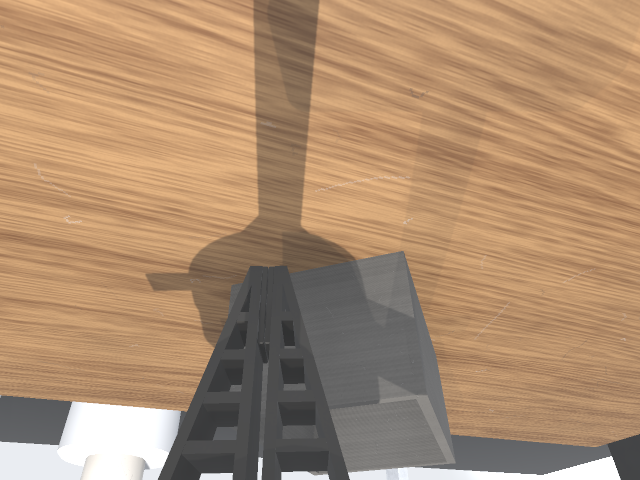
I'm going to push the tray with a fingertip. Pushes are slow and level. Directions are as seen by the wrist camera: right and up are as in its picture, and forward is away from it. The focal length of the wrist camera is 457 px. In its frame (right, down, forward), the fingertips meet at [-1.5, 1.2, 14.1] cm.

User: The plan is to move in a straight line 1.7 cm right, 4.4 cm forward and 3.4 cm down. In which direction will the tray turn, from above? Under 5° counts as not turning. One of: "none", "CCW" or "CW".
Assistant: none

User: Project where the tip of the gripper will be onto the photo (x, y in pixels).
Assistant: [324, 351]

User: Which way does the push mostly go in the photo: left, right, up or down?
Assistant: down

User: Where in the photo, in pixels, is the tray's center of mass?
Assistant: [351, 369]

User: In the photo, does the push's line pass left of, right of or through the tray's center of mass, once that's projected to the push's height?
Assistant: Through it
